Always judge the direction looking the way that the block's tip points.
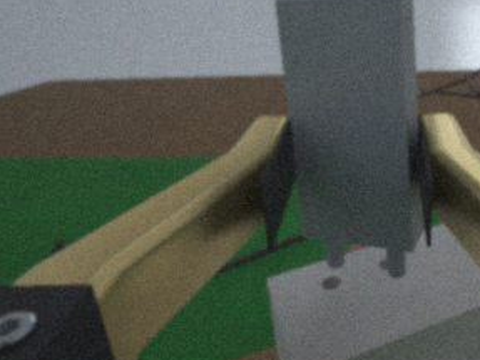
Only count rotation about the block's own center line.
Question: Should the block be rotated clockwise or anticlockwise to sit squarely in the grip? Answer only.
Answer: Anticlockwise
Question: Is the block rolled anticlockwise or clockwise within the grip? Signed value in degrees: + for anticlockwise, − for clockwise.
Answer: -19
